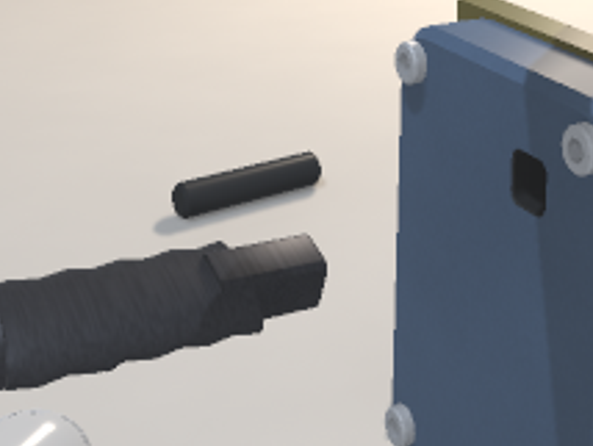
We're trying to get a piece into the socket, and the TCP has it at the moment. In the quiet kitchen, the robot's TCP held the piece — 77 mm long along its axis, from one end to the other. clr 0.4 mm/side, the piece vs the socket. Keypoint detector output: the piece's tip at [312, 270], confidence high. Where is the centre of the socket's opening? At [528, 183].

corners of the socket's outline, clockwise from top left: [513, 147], [546, 165], [543, 219], [511, 199]
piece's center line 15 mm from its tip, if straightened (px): [172, 308]
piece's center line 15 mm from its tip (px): [172, 300]

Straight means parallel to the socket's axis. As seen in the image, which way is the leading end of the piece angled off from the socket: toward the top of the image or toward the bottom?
bottom

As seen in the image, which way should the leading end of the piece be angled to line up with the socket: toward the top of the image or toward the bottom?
top

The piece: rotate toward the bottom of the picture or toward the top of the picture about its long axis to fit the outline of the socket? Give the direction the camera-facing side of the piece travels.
up
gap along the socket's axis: 0.0295 m

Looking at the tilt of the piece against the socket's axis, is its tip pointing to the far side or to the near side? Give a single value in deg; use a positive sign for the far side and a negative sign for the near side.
1

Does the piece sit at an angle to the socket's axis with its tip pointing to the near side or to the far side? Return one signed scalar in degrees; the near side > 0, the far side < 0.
-1
